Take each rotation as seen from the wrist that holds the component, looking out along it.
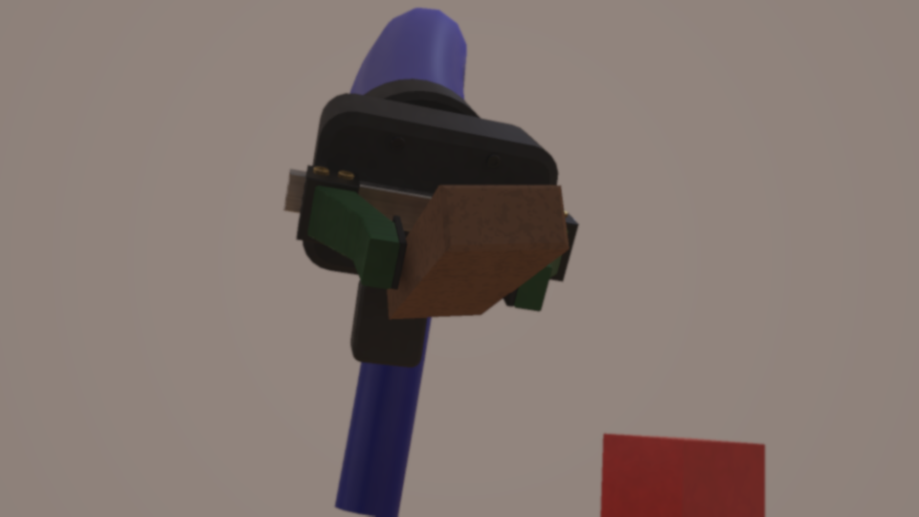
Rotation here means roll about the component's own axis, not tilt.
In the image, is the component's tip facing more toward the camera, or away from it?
Toward

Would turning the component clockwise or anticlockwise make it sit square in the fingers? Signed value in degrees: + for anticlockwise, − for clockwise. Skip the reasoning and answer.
11

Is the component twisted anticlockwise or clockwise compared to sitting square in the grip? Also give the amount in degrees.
Clockwise, 11°
